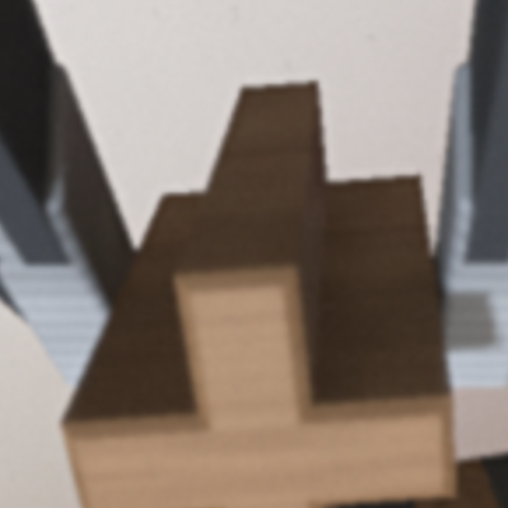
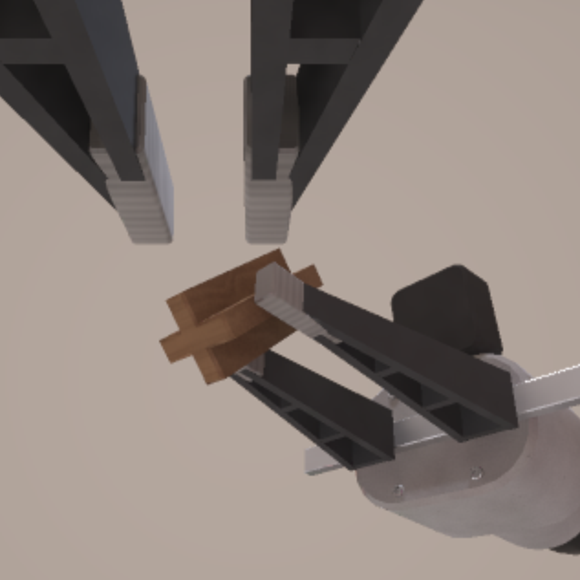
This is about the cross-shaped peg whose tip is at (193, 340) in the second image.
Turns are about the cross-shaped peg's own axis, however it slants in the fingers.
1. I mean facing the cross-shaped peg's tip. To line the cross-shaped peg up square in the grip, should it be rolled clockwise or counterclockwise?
counterclockwise
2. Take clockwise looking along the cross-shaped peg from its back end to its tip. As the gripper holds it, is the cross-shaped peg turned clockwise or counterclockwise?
counterclockwise
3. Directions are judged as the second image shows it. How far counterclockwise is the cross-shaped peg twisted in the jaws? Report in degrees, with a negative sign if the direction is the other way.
-4
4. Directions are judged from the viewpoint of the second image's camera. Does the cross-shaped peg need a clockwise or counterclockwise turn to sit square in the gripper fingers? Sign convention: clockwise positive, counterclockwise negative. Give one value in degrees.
-4
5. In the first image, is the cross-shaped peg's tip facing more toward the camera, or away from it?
away
